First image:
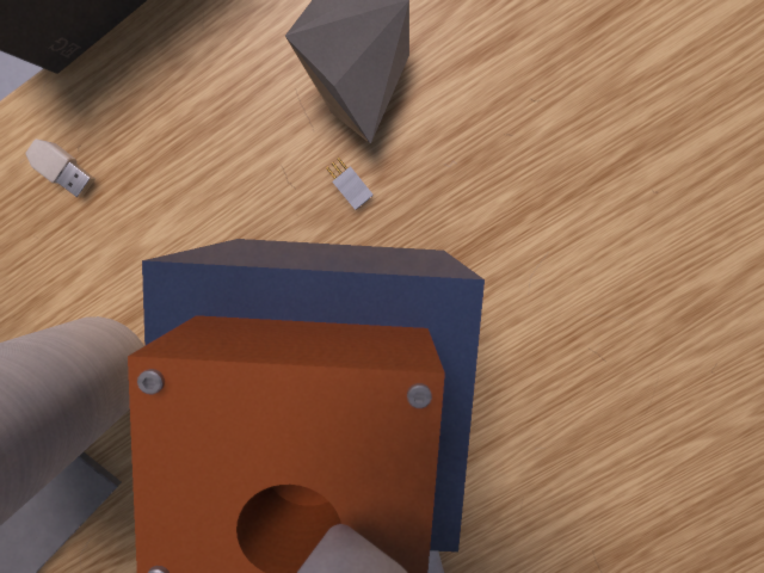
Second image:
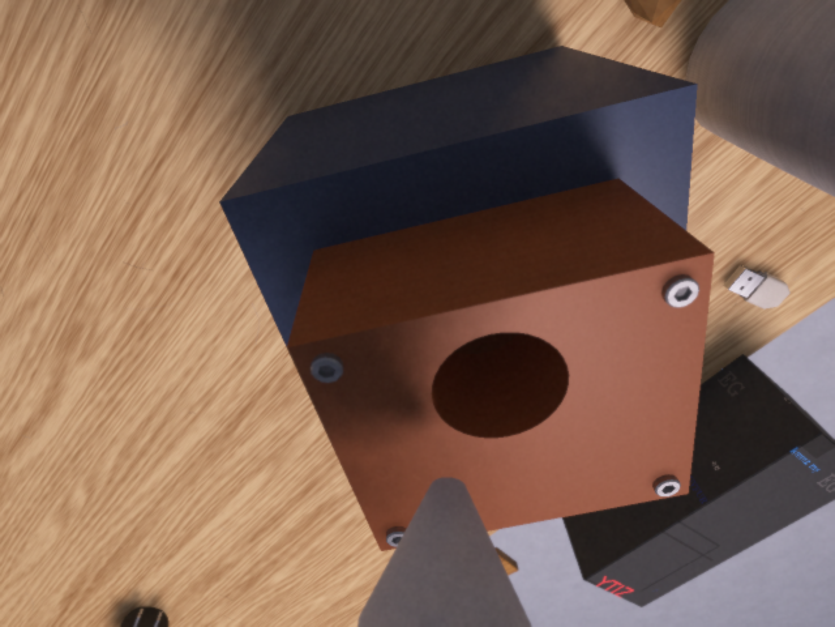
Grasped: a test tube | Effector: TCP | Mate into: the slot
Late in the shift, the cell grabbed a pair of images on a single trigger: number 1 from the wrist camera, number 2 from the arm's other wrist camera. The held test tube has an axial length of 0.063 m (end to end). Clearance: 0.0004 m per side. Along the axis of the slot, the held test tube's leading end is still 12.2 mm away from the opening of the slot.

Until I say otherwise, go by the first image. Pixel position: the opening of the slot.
[289, 532]
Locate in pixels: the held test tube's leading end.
[339, 538]
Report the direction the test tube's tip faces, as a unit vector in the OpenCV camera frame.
[-0.16, -0.08, 0.98]
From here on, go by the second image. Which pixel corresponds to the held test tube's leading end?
[448, 486]
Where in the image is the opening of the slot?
[500, 389]
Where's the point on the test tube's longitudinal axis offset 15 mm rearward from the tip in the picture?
[446, 575]
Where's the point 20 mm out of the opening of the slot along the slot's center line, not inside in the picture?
[525, 476]
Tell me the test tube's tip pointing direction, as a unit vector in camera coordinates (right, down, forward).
[0.07, -0.64, 0.76]
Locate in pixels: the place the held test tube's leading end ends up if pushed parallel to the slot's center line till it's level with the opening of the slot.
[441, 436]
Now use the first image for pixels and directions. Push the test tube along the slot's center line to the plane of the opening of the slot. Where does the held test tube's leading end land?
[344, 501]
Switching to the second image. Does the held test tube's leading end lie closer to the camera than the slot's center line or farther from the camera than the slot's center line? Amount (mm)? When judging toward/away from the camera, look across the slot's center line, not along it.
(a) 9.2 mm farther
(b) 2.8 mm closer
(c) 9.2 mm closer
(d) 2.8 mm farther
a
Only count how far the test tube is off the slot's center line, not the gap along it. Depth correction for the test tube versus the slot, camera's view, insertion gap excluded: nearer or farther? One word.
nearer
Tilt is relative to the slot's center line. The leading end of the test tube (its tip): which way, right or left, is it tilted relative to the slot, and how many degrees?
Right, 9°
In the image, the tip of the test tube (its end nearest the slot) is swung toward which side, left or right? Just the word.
right
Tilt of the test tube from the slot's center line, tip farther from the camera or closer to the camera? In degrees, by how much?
6° closer
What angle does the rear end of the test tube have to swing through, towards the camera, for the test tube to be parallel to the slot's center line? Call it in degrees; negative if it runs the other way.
6
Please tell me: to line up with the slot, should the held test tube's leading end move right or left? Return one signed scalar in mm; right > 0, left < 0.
12.8
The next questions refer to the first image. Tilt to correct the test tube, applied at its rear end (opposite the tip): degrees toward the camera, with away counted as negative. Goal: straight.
-7°
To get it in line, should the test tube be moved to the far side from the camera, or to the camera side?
To the far side from the camera, 10.9 mm.
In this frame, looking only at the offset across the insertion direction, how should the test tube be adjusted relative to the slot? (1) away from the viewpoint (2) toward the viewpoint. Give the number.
1
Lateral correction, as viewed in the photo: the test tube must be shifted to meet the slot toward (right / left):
Left
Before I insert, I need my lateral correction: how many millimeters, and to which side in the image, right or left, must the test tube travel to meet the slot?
11.5 mm, left
